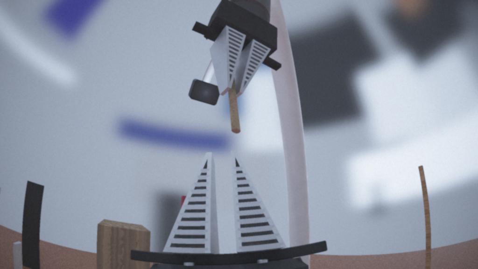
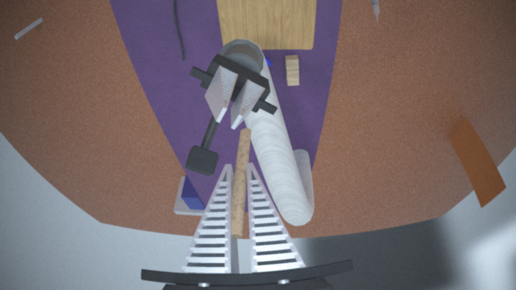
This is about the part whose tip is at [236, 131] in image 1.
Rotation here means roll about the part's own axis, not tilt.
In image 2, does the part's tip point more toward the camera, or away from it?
away
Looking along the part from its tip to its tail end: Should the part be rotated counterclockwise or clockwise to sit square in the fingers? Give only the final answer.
counterclockwise
